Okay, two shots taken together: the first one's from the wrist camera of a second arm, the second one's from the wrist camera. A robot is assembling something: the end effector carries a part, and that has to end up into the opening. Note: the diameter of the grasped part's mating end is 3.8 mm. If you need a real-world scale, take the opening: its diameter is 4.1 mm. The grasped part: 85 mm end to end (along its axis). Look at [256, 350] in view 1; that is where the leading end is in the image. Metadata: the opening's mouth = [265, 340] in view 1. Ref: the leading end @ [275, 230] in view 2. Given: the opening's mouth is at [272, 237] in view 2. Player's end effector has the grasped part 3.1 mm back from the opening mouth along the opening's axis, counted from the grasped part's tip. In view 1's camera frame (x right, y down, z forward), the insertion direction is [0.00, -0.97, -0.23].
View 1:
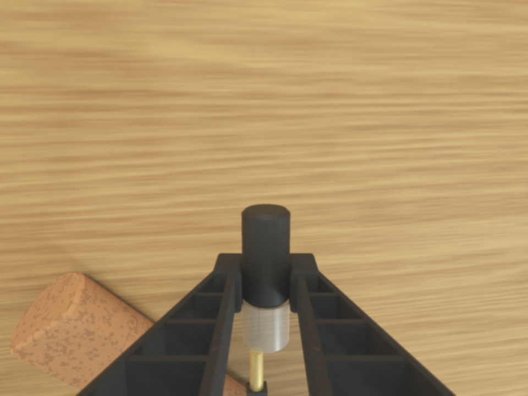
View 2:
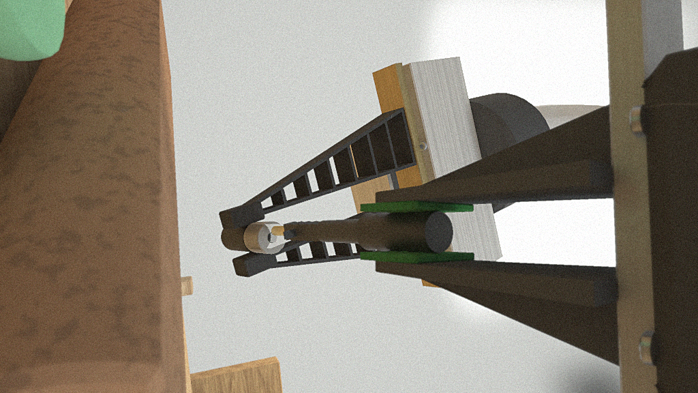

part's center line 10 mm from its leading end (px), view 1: [256, 381]
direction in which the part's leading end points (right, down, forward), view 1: [0.00, -0.97, -0.23]
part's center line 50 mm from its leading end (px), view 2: [352, 231]
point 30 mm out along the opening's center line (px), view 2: [312, 238]
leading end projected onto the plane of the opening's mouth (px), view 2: [271, 230]
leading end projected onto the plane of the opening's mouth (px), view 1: [256, 341]
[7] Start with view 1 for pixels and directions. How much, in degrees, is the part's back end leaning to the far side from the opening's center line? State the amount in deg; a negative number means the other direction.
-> 0.0
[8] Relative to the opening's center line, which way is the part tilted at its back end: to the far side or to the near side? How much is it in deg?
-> 0.0°
